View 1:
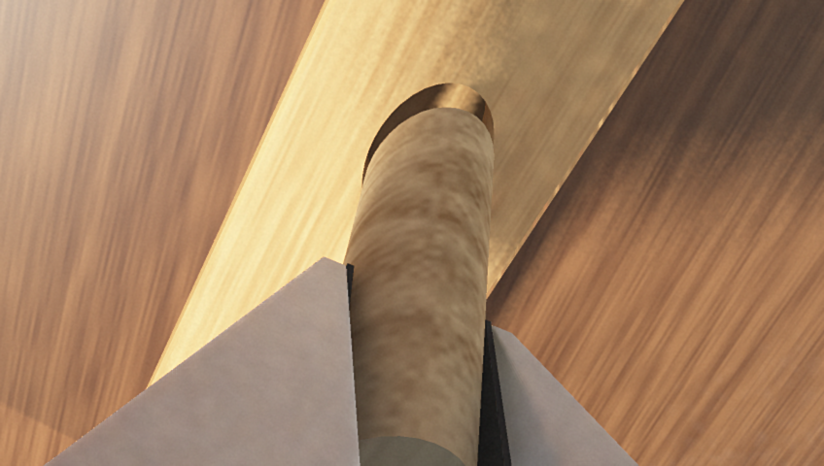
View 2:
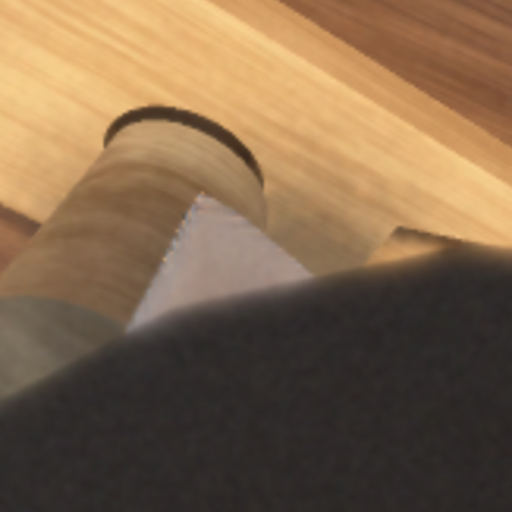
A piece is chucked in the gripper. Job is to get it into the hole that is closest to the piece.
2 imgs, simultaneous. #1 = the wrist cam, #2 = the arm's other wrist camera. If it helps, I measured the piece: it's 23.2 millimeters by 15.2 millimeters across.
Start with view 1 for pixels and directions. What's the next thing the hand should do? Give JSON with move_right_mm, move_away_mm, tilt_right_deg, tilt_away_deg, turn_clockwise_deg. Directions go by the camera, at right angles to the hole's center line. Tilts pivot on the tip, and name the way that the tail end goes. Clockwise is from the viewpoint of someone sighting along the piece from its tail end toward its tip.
{"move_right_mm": 0.1, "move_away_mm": 0.2, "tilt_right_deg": 7, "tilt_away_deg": -11, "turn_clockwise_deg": 1}

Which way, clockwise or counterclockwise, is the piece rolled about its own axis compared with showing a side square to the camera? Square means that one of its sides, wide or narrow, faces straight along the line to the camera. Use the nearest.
Clockwise

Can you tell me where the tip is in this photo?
(426, 179)

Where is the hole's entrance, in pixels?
(427, 162)

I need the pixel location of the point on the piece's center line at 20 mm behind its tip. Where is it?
(410, 284)

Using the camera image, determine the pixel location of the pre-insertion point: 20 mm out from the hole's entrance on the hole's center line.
(429, 232)

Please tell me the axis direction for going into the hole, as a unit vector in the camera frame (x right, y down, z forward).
[0.00, -0.48, 0.88]

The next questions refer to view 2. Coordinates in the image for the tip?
(187, 187)

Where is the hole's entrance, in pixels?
(184, 168)

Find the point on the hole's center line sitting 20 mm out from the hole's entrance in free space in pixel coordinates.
(188, 244)

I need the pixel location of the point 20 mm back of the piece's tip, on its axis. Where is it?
(158, 250)

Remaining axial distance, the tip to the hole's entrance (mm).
6 mm

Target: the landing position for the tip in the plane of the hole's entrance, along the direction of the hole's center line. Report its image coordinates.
(186, 167)

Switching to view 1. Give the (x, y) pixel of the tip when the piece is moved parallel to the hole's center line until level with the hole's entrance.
(426, 161)
